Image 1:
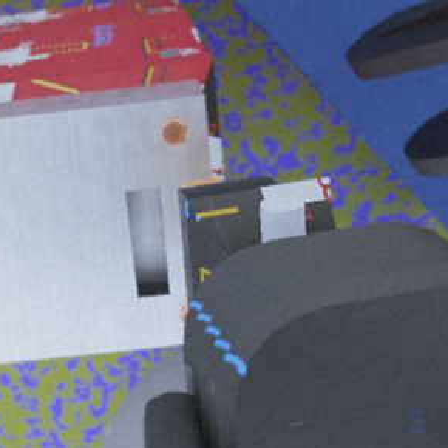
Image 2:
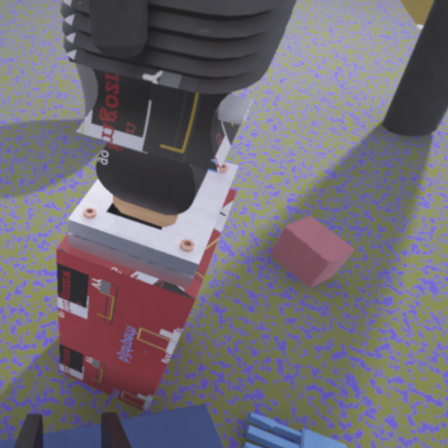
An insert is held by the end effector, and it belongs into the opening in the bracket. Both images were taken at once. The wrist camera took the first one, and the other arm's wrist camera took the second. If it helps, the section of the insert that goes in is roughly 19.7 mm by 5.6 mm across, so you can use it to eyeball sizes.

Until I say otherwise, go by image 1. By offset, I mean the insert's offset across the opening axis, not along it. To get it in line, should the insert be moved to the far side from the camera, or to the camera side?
To the far side from the camera, 4.3 mm.
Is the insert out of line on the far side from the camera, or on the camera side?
On the camera side, 4.3 mm.
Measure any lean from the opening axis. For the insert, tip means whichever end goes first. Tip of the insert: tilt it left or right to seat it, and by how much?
Right by 10°
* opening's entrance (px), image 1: (148, 243)
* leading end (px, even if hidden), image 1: (196, 229)
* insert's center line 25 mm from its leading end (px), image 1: (245, 289)
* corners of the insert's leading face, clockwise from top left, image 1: (181, 190), (205, 186), (211, 268), (187, 272)
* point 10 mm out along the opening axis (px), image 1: (150, 266)
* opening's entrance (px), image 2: (135, 215)
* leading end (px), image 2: (145, 215)
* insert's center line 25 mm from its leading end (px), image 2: (154, 151)
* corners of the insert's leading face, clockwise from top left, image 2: (126, 203), (169, 217), (165, 227), (121, 212)
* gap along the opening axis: 8.5 mm
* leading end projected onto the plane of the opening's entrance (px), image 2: (141, 235)
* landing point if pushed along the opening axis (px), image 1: (191, 212)
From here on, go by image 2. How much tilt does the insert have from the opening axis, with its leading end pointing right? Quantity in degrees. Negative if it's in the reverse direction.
+2
